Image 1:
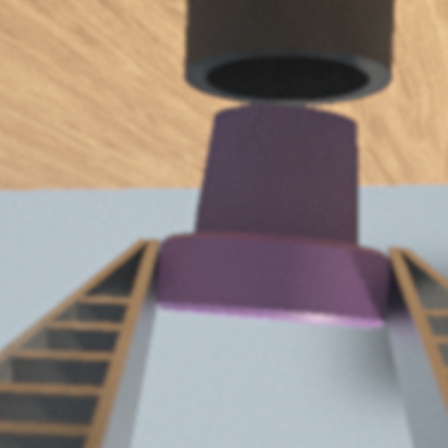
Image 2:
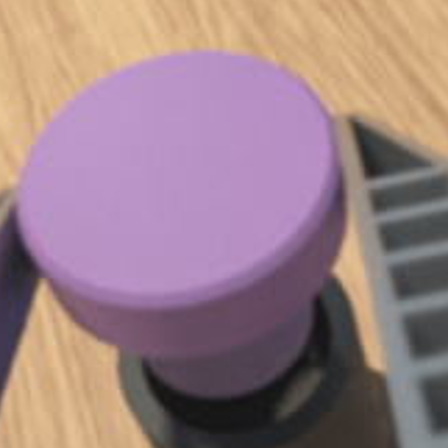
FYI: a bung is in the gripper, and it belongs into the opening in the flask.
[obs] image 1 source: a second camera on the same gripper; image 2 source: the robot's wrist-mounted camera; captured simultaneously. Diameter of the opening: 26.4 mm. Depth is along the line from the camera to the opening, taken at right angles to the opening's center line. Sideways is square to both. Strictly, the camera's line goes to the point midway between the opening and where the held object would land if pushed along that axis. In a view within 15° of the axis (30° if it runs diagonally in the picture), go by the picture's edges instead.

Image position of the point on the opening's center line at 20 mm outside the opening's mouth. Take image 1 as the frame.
(281, 204)
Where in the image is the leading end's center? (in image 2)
(224, 316)
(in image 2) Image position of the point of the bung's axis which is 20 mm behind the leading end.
(195, 224)
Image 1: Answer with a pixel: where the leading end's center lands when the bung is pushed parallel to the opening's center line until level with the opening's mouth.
(287, 80)
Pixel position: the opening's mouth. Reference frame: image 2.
(235, 341)
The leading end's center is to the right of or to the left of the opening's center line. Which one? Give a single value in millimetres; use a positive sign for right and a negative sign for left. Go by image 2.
-0.1
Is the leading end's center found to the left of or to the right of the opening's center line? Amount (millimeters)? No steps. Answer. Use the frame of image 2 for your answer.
Left, 0.1 mm
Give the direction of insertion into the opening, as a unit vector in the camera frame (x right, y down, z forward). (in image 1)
[0.04, -1.00, 0.01]
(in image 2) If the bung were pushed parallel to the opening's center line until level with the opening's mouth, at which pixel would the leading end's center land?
(235, 341)
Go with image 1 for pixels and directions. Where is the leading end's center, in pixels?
(285, 121)
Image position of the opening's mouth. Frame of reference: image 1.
(286, 80)
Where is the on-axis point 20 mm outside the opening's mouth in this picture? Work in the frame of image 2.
(201, 259)
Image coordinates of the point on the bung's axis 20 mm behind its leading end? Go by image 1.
(274, 245)
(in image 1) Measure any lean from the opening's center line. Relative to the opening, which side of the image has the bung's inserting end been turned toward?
Right
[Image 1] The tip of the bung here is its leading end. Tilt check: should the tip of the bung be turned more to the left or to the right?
left
